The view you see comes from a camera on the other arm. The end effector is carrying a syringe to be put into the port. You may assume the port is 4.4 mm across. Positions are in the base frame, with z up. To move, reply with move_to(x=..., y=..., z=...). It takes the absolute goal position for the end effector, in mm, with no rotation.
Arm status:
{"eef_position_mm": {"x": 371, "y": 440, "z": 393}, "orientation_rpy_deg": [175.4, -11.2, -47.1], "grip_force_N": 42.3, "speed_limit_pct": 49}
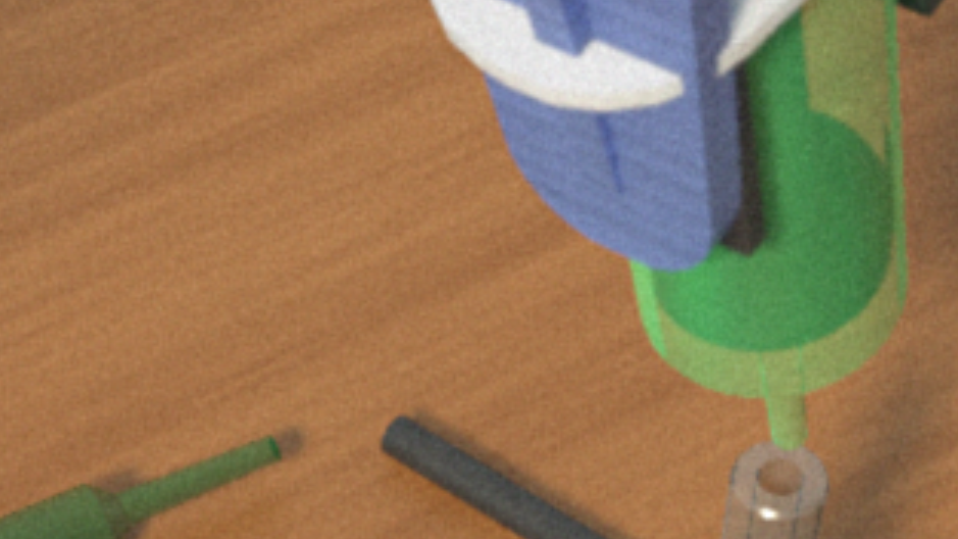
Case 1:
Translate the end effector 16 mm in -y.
move_to(x=371, y=424, z=393)
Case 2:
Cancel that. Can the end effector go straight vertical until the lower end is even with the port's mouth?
move_to(x=371, y=440, z=388)
